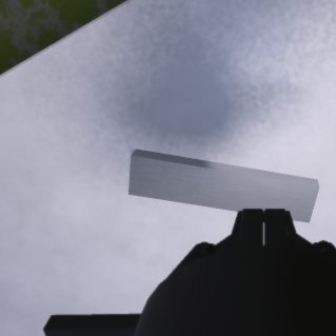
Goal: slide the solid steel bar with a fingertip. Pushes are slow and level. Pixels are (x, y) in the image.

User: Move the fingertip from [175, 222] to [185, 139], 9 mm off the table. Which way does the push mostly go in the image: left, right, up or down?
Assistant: up

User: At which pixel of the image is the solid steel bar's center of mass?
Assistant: [224, 186]

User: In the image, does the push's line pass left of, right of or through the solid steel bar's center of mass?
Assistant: Left of it

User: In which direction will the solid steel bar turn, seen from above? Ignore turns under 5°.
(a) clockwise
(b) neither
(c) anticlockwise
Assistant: a
